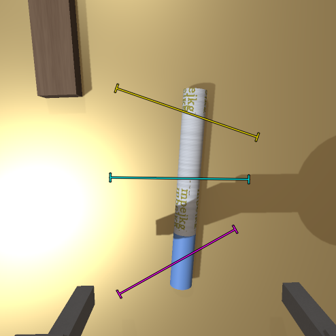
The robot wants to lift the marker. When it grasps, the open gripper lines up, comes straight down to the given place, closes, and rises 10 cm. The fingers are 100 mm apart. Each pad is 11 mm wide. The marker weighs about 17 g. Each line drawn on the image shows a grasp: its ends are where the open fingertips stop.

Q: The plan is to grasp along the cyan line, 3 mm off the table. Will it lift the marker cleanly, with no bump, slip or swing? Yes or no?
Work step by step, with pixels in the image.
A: Open fingertips: (110, 177) and (248, 179)
Way in: clear.
The fingers overlap it by 13 mm from their tips.
Width at the pads: 15 mm
Once gripped, the pads press on it head-on.
Weight: about 17 g
Center of mass: (187, 192), 9 mm horizontally from the middle of where it's gripped
The pads can hold that.
Answer: Yes
